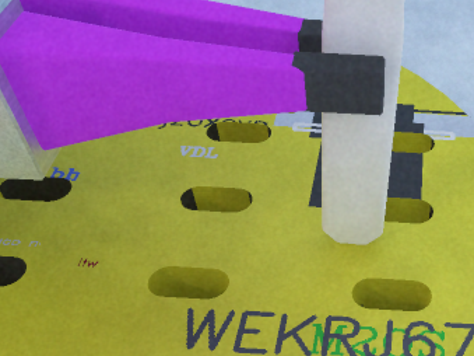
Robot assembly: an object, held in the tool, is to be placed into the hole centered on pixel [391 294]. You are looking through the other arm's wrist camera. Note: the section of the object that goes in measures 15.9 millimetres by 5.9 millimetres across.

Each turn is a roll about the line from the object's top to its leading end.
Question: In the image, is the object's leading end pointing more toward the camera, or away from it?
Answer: Away

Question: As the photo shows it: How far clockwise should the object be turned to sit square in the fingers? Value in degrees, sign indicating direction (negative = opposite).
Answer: 0
